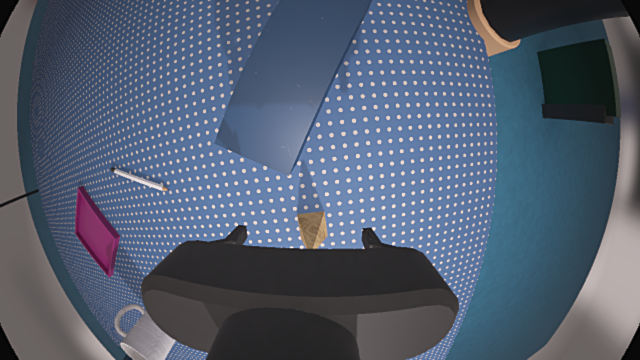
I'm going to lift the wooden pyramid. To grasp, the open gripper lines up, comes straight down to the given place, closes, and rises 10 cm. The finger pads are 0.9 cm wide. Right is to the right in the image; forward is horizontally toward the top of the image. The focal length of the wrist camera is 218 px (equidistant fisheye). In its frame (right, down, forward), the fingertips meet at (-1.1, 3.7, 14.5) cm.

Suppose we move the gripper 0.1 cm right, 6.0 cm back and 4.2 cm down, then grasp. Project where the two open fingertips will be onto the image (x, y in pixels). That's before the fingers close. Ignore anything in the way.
(268, 265) and (350, 267)

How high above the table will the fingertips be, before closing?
4.2 cm

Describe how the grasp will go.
The fingers miss it, and close on air.
